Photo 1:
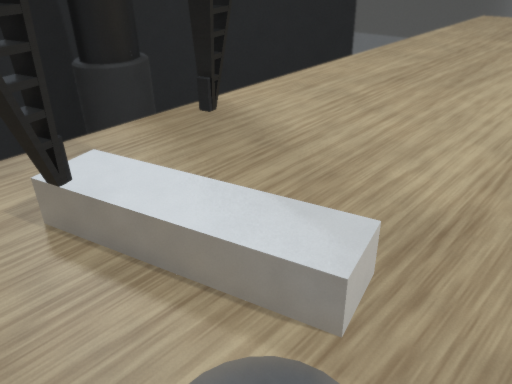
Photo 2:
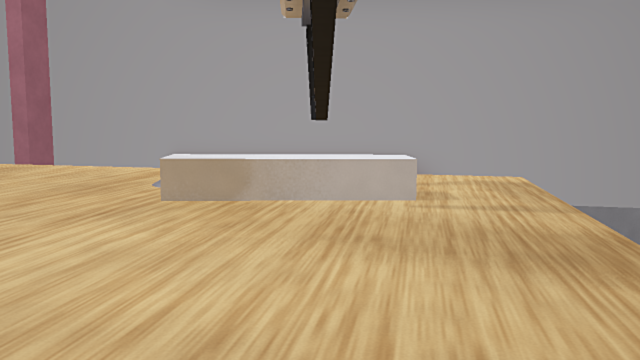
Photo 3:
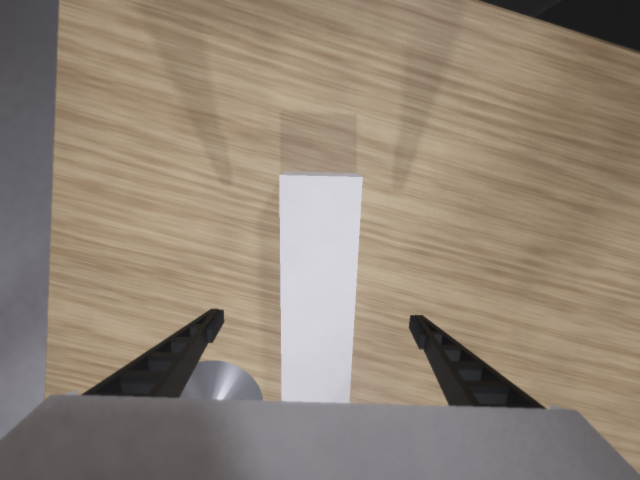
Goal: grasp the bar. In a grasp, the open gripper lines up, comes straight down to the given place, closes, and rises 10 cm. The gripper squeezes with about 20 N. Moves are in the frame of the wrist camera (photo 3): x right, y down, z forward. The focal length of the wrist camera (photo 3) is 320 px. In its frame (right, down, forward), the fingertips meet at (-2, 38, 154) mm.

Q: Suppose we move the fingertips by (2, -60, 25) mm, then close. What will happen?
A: It's held firmly, and lifts cleanly.

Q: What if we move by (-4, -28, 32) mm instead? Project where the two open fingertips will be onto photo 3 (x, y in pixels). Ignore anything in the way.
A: (234, 254) and (387, 258)

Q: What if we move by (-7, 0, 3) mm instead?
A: (211, 314) and (393, 319)

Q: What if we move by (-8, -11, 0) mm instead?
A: (207, 291) and (391, 297)
